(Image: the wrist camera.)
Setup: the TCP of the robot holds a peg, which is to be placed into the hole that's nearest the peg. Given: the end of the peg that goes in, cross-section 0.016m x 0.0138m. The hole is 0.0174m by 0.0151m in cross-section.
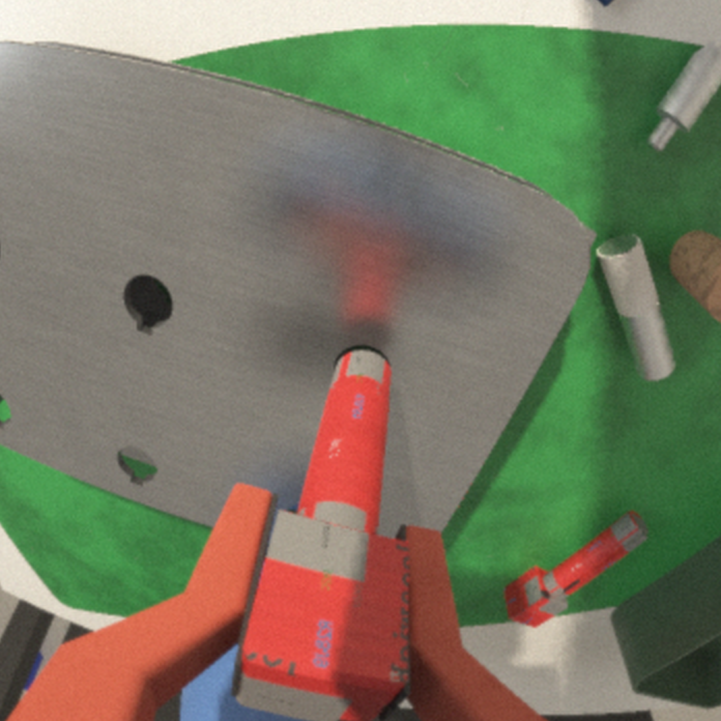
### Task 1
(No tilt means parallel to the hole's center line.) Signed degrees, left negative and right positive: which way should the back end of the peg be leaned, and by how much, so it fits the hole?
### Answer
+2.0°

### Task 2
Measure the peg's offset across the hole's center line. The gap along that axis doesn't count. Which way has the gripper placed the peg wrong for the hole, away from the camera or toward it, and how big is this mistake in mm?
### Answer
Toward the camera, 4.8 mm.
